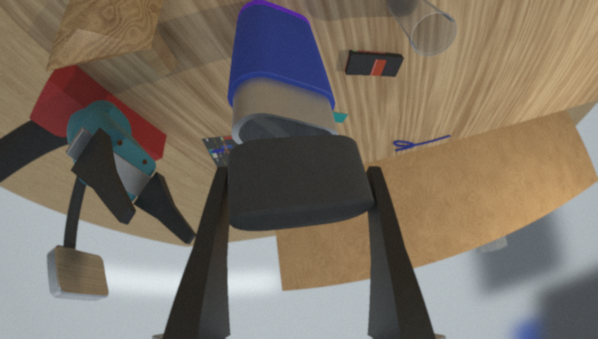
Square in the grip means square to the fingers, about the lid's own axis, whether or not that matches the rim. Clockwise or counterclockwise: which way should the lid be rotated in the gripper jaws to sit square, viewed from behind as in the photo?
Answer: Counterclockwise

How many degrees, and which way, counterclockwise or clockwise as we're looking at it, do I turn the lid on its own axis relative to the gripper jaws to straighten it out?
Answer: 6 degrees counterclockwise

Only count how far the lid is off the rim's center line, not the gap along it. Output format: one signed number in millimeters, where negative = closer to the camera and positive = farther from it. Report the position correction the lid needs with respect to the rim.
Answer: 2.8

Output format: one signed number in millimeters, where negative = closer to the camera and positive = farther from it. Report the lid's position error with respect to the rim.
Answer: -2.8

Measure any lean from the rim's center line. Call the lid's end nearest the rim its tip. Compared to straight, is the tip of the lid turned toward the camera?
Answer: No

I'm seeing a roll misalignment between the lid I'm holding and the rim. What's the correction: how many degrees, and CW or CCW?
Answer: 23° CW

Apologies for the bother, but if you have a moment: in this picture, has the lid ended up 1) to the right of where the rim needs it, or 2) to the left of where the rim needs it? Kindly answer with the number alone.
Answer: 1

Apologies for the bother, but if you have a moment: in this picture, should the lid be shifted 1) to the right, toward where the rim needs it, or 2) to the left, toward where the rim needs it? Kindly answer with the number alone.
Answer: 2
